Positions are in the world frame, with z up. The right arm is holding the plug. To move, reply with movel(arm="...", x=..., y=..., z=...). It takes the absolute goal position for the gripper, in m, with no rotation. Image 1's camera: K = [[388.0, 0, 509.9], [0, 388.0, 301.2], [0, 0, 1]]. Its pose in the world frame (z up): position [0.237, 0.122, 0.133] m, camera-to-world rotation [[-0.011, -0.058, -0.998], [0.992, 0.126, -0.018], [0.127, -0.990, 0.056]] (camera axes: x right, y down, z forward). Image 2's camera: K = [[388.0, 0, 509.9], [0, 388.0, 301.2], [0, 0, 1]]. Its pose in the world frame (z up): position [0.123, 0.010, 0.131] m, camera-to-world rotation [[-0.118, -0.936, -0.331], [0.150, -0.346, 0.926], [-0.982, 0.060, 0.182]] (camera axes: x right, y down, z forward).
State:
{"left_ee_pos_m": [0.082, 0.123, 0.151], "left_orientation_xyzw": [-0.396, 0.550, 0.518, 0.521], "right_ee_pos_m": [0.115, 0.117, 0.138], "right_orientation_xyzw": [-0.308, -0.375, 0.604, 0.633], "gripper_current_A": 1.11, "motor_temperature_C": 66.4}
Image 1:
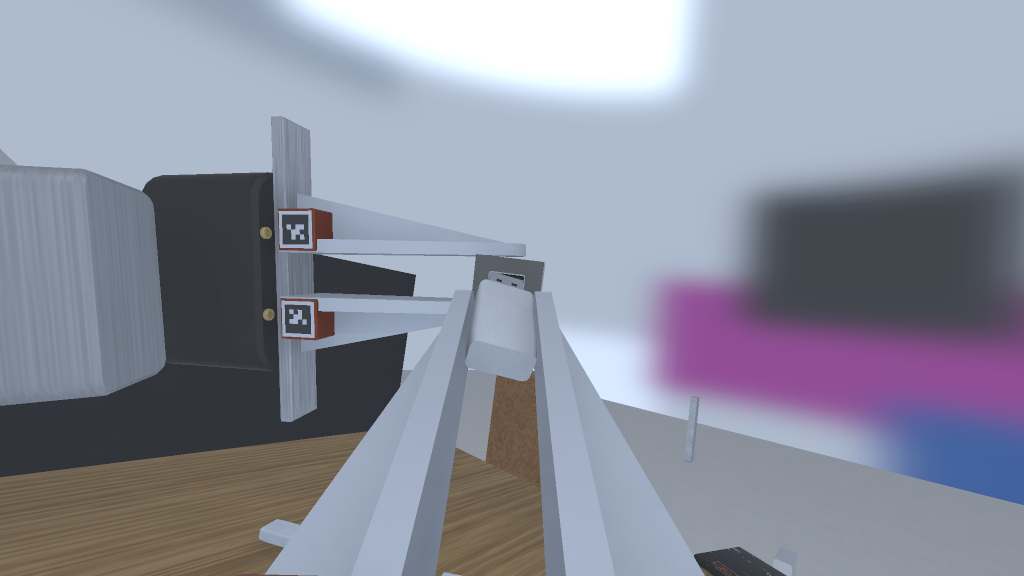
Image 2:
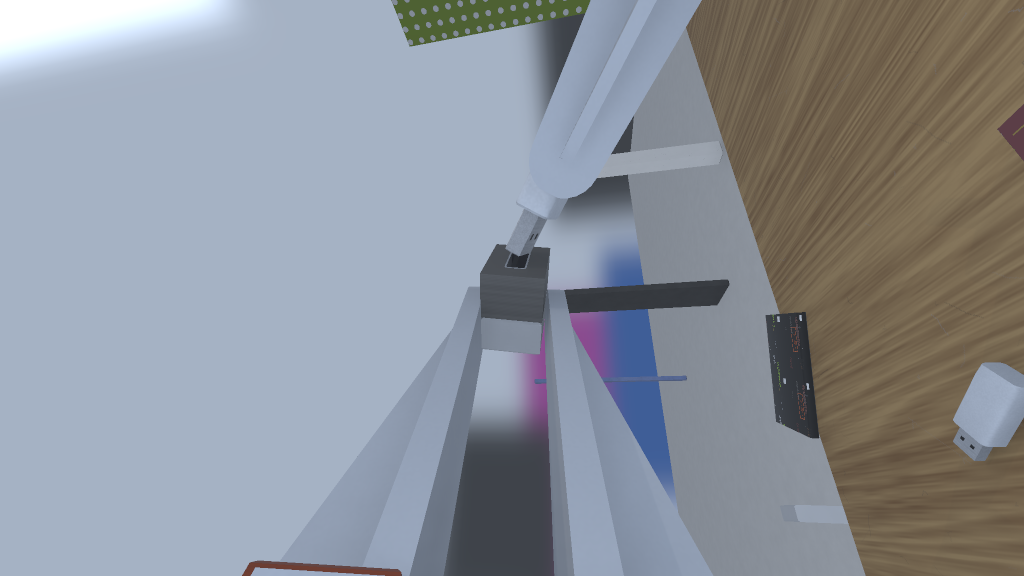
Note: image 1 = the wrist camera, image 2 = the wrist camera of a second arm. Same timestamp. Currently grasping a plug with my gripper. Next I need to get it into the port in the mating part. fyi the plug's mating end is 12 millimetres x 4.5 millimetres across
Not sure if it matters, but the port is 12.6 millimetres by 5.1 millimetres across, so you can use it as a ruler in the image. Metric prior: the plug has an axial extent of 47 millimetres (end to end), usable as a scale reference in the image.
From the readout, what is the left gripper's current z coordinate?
0.151 m
